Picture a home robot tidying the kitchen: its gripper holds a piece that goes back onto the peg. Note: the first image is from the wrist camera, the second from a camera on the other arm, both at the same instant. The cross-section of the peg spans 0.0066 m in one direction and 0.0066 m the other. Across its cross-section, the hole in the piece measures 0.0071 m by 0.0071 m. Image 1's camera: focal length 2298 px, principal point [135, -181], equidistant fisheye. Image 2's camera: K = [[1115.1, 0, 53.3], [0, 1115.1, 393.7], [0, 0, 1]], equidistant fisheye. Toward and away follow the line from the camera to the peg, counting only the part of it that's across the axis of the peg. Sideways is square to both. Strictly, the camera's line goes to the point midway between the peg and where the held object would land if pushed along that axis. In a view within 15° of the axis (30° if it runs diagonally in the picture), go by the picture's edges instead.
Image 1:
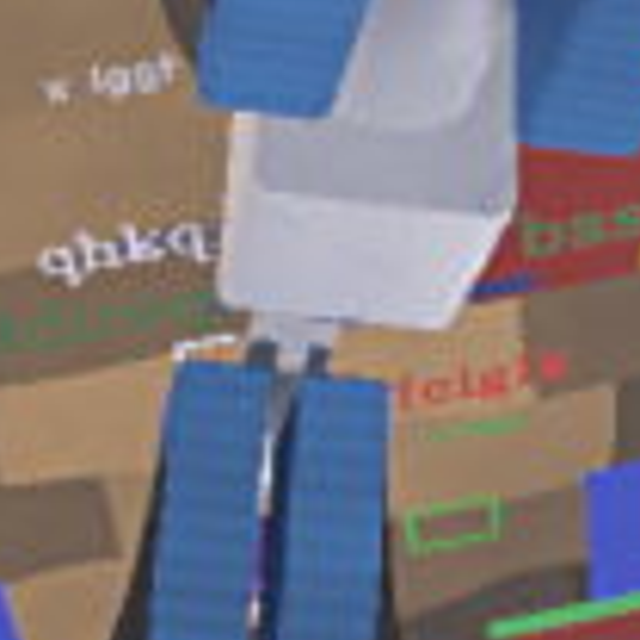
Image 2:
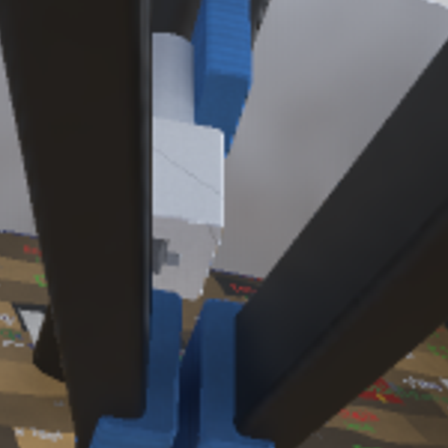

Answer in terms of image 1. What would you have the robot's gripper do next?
It's lined up and straight, so push it straight on.

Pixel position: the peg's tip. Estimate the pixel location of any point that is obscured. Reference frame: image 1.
[294, 329]

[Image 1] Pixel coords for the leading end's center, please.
[341, 210]

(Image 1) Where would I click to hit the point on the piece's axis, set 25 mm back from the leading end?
[406, 42]

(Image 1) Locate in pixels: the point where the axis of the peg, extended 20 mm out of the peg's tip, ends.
[333, 231]

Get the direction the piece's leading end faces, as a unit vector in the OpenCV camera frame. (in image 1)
[-0.08, 0.54, 0.84]

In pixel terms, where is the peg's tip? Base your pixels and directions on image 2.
[147, 398]

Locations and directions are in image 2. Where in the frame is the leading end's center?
[154, 256]

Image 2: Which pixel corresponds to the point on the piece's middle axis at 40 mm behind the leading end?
[163, 75]

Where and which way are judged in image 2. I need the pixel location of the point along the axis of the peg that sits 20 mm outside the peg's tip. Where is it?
[153, 277]

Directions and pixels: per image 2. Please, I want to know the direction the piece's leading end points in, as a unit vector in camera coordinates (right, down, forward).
[-0.10, 0.81, -0.57]

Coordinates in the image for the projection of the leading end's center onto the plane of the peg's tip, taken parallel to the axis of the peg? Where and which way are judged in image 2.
[147, 398]

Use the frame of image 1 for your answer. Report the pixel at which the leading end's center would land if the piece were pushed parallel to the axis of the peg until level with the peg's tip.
[294, 330]
